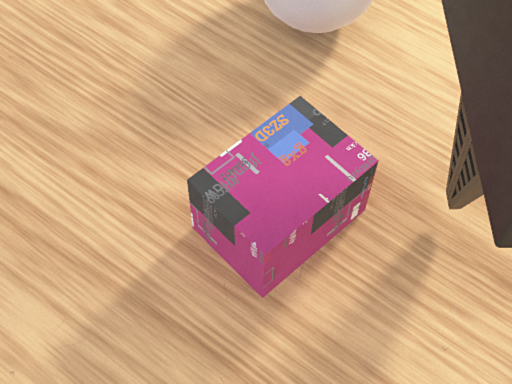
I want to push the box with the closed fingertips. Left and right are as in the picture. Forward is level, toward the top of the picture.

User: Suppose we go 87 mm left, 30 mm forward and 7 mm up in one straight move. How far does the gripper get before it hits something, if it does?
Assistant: About 36 mm
